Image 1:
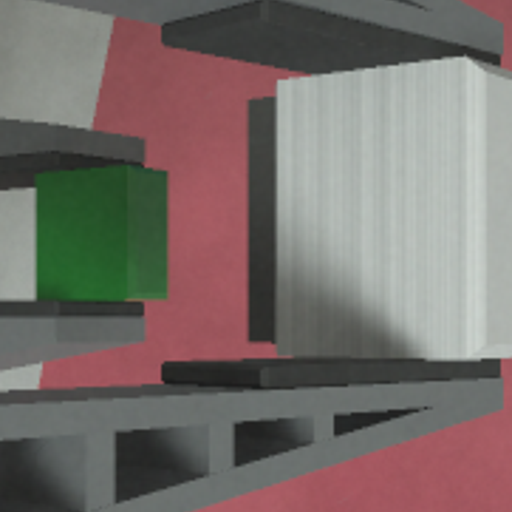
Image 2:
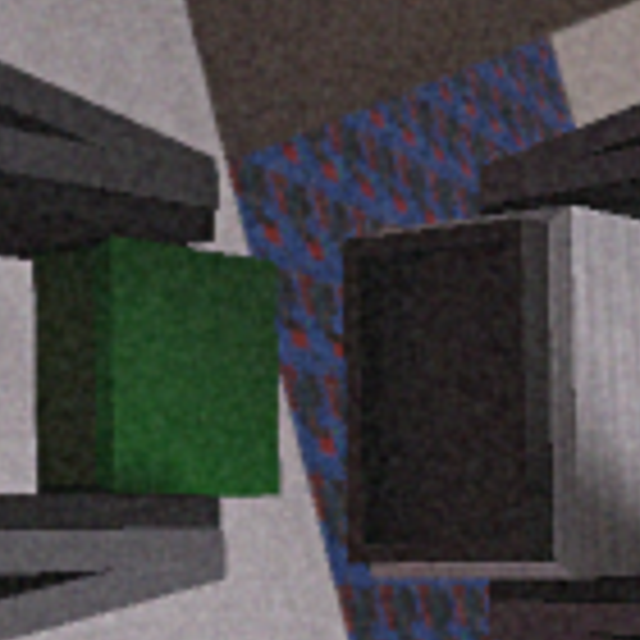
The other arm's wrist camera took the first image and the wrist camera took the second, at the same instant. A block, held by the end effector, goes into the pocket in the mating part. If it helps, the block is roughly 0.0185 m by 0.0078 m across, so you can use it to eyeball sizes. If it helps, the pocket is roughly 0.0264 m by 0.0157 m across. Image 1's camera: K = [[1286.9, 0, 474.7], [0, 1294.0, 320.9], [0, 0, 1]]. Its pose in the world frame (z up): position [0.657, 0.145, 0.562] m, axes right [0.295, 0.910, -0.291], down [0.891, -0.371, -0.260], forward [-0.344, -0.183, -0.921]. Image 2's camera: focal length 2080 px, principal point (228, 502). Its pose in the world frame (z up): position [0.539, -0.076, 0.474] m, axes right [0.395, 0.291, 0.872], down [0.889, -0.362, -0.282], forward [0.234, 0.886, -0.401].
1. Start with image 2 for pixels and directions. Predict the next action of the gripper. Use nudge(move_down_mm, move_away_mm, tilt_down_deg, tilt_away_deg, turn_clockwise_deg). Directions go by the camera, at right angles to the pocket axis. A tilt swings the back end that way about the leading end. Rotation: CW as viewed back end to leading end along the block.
nudge(0.0, 0.0, 0, 0, 0)
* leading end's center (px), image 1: (152, 233)
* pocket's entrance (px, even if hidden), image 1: (298, 226)
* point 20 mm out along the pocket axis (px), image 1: (186, 231)
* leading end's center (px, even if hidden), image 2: (246, 381)
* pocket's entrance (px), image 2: (431, 395)
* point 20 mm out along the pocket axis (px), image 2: (296, 385)
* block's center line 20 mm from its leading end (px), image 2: (73, 369)
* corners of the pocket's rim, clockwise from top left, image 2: (357, 257), (504, 239), (510, 541), (363, 544)
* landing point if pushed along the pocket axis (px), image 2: (431, 395)
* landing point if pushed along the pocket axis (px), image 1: (298, 226)
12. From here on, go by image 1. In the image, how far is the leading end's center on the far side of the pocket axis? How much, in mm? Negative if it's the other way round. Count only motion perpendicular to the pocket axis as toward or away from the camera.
0.0
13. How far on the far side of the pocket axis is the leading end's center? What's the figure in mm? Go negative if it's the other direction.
0.0
